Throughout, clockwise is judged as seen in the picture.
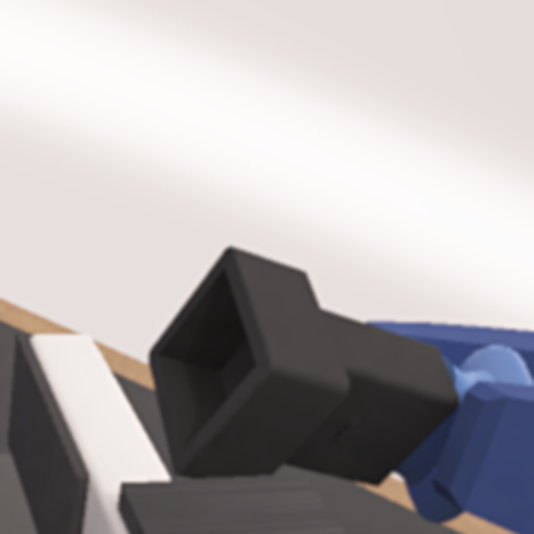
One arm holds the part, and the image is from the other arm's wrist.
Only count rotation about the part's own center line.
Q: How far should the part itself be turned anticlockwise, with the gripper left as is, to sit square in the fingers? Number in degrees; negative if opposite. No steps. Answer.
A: 29
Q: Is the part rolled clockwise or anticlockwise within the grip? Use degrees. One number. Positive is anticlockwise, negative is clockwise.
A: -29
